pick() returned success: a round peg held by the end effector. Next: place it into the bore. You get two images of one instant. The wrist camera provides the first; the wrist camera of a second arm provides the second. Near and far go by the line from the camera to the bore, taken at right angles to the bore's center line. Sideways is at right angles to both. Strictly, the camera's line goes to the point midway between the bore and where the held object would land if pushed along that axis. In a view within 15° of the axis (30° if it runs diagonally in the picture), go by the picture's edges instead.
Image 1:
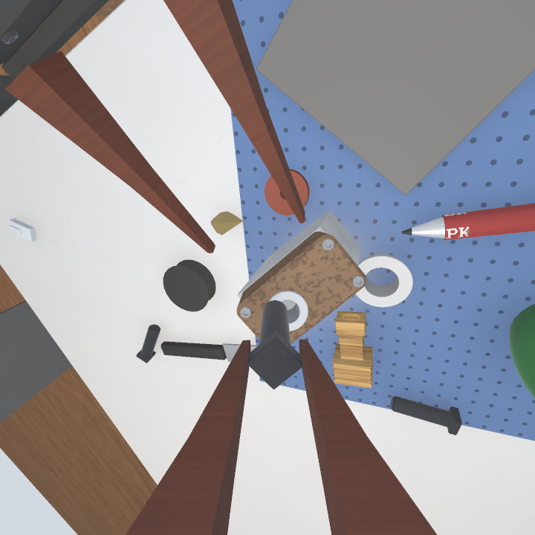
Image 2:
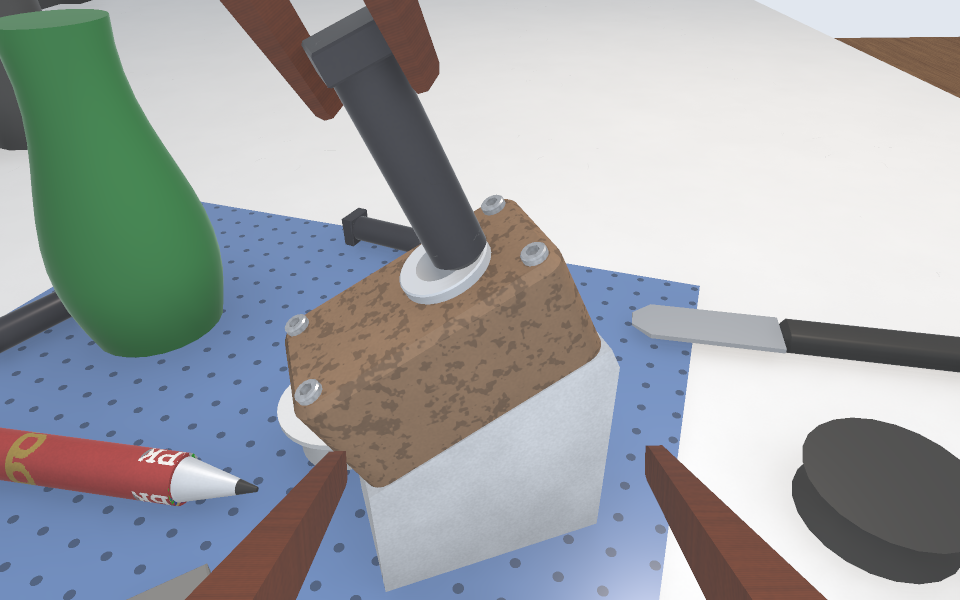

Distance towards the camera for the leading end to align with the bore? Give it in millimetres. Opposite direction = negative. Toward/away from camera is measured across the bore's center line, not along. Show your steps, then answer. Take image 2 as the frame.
Image 2: leading end at (462, 256), bore at (441, 260)
Image 1: leading end at (274, 310), bore at (287, 311)
Let g be the gap along the axis, d the offset away from image 2's camera, and s the offset to the right in image 2
s ≈ 4.5 mm
In image 2 it looks -1.9 mm out along the axis: 0.83 g + 0.55 d - 0.01 s = -1.9
In image 1 it looks -1.6 mm out along the axis: 0.32 g + 0.81 d + 0.49 s = -1.6
Solving: g = 1.2 mm, d = -5.2 mm
=> -5.2
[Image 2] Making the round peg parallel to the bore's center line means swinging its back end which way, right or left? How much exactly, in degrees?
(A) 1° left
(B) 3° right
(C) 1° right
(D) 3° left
D
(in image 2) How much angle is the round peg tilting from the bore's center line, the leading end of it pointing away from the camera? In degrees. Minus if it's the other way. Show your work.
If it were straight, the round peg would be seen about 56° from end-on
It's seen about 58° from end-on
Its back end leans 58 - 56 = 2° farther from the camera, so its leading end points closer to the camera
=> -2
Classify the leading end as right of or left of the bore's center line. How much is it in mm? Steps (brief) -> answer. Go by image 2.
Leading end at (462, 256), bore at (441, 260)
Gap along the axis ≈ 1.3 mm
Pushed straight in, it lands at (464, 260)
Its miss has a component of 19.5 px right
Scale that way ≈ 4.3 px/mm
Offset = 19.5 / 4.3 = 4.5 mm
=> 4.5 mm right
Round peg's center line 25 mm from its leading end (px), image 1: (274, 330)
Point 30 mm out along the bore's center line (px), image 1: (290, 332)
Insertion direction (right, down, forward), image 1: [0.01, -0.17, 0.99]
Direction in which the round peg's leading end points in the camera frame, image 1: [0.02, -0.23, 0.97]
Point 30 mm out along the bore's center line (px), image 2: (376, 156)
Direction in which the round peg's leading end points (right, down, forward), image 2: [0.38, 0.71, 0.59]
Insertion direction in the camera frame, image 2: [0.41, 0.67, 0.62]
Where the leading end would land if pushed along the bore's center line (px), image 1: (274, 309)
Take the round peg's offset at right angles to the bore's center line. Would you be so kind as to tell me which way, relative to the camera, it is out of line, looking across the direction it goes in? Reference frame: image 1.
Toward the camera
